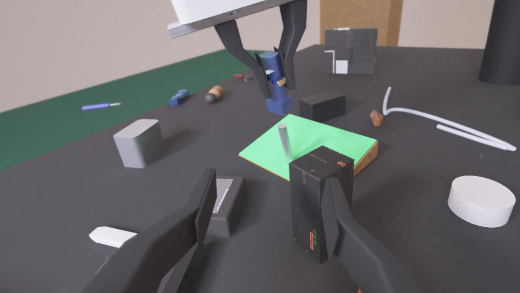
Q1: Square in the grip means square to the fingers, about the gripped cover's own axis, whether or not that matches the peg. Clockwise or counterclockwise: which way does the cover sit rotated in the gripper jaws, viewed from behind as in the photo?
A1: Counterclockwise

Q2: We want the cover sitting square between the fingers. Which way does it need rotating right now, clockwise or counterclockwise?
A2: It needs rotating clockwise, by 27°.

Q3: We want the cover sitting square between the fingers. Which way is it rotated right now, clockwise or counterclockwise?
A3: Right now it's rotated counterclockwise, by 27°.

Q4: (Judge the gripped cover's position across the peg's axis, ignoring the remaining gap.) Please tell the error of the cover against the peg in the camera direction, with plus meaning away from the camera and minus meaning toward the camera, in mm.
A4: -10.8 mm

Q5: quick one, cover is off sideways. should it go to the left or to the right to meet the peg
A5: to the left

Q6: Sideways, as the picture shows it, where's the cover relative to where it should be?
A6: Too far right

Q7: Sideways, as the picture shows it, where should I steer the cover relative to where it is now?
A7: Further left
